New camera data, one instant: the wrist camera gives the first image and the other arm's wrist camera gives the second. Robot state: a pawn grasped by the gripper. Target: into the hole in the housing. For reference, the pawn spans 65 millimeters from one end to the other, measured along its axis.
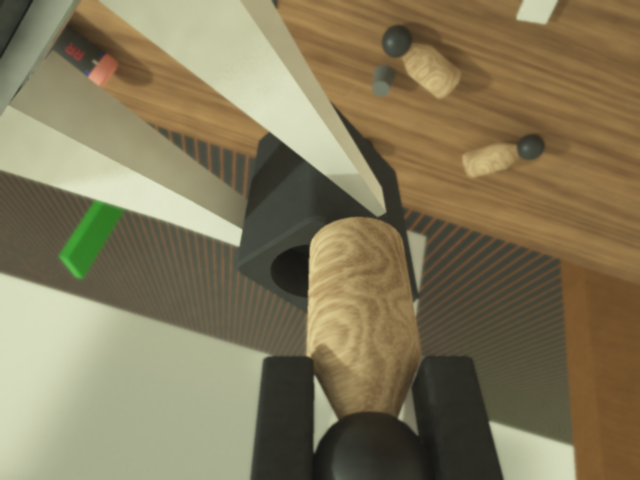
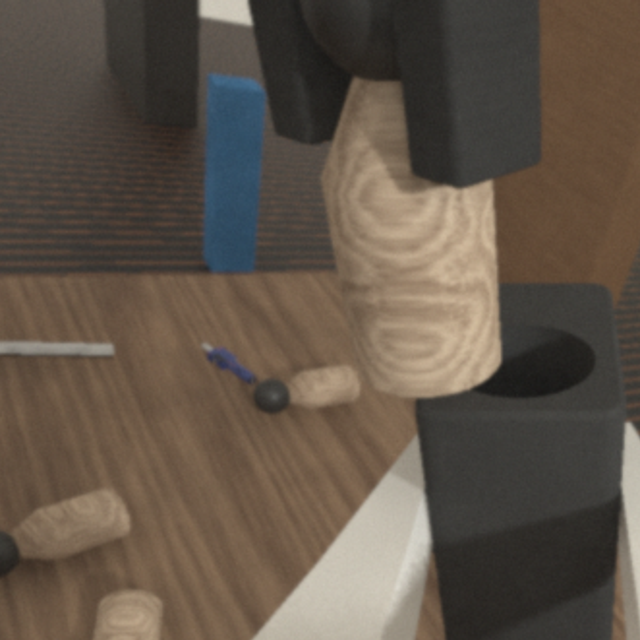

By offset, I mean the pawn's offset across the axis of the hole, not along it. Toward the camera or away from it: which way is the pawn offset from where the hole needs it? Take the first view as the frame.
Toward
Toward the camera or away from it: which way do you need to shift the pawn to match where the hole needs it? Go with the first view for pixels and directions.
Away
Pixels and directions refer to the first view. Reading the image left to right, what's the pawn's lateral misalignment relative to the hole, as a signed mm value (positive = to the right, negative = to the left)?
+11.5 mm
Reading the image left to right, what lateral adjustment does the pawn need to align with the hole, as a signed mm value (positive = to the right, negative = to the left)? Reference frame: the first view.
-11.5 mm
